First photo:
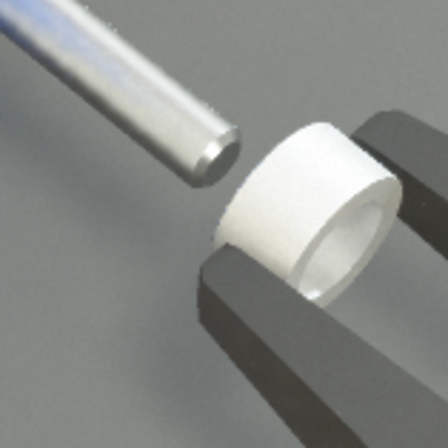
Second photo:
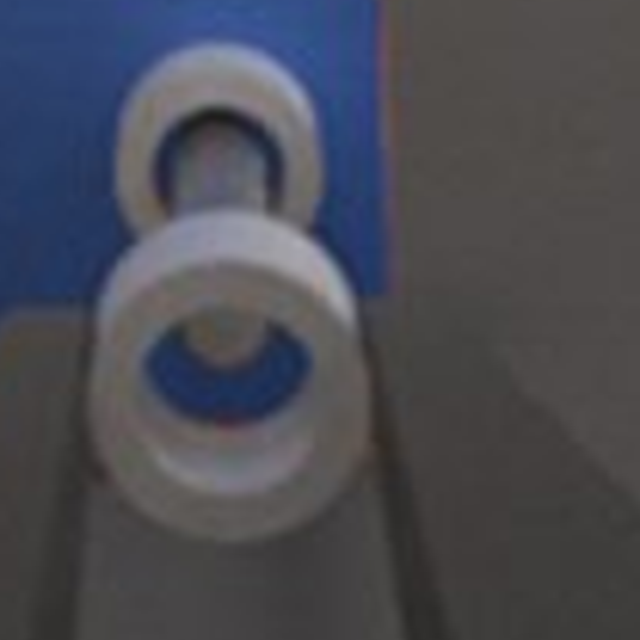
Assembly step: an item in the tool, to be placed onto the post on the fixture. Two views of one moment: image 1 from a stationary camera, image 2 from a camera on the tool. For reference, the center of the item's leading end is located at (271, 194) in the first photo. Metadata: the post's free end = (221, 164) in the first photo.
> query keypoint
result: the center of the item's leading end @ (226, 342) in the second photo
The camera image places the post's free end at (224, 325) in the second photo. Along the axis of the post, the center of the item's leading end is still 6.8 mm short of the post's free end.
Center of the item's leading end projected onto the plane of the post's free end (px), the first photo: (223, 155)

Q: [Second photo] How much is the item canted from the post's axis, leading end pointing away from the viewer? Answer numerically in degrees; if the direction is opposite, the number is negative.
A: 0

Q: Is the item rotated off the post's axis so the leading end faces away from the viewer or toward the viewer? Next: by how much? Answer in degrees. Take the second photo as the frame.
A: 0°

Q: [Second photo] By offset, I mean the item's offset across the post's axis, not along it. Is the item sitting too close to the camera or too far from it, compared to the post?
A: Too close

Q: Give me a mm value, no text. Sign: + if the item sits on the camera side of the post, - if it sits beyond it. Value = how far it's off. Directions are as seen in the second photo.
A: 1

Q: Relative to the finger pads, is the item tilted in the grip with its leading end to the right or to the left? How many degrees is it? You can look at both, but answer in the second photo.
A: 0°
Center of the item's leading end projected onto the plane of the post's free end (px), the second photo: (225, 306)
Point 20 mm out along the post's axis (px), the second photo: (229, 445)
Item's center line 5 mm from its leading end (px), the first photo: (307, 223)
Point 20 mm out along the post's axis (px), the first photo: (365, 280)
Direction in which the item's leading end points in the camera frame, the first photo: [-0.72, -0.60, 0.36]
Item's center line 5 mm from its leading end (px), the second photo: (228, 371)

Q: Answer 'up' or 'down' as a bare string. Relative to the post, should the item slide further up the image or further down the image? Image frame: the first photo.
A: down

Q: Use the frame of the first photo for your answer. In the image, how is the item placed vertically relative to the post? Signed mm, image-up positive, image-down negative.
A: +1 mm
